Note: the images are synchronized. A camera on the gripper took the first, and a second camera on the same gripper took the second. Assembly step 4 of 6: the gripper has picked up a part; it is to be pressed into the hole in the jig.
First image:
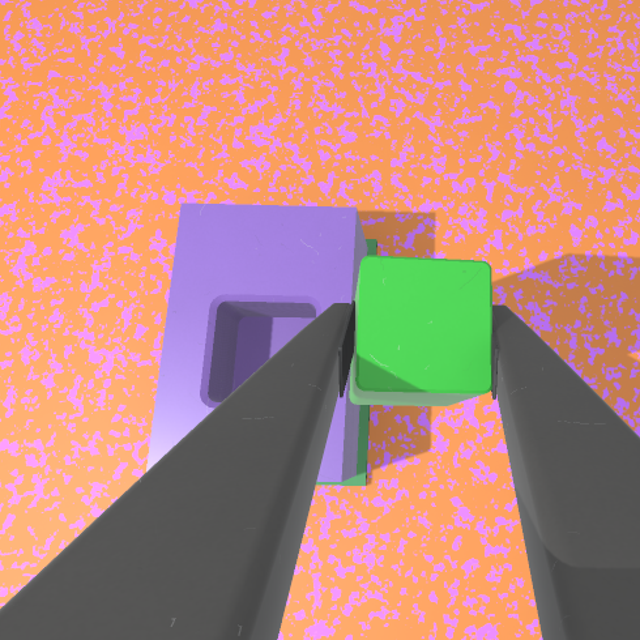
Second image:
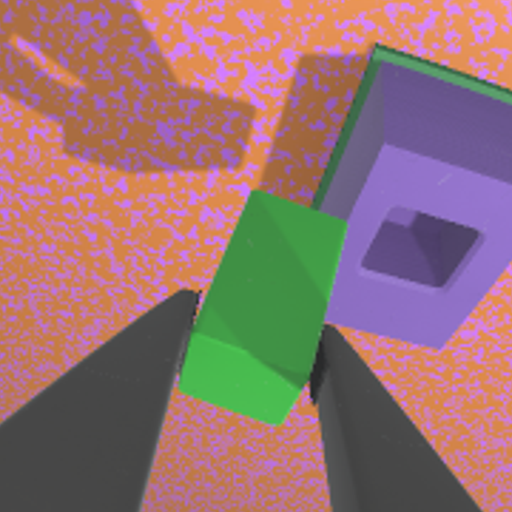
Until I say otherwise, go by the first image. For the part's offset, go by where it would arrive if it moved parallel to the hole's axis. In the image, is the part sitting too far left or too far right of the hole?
Right
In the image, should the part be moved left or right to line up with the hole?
Left
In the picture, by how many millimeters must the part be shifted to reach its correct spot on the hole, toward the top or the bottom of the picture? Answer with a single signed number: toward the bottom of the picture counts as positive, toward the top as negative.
-2 mm
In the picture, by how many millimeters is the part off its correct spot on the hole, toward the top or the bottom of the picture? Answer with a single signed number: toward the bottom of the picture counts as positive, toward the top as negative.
+2 mm
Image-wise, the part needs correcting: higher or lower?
Higher
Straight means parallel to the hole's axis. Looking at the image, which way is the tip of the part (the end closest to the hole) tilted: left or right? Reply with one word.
left
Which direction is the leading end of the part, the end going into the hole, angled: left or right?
left
